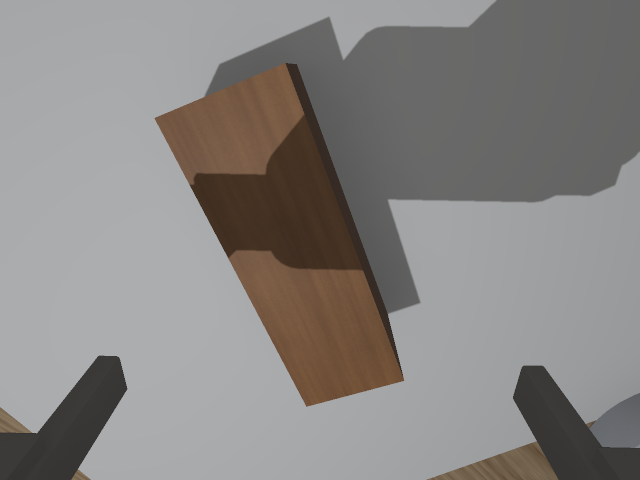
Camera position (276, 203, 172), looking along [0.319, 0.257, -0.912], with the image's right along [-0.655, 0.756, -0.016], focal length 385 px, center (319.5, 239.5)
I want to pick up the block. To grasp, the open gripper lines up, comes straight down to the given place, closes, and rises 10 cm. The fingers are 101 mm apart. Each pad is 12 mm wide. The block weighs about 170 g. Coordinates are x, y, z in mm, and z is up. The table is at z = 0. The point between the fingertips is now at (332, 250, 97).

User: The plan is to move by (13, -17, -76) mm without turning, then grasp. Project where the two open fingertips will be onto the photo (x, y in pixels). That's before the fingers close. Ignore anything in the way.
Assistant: (157, 244) and (388, 249)

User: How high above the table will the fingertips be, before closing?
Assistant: 21 mm

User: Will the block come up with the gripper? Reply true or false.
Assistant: true
